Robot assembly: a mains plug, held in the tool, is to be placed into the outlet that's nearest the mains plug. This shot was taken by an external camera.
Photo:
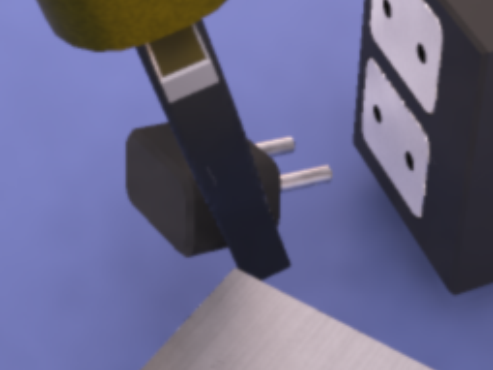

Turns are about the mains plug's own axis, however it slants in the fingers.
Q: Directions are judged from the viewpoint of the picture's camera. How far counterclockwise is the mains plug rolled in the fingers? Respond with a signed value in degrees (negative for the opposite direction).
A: 23.7
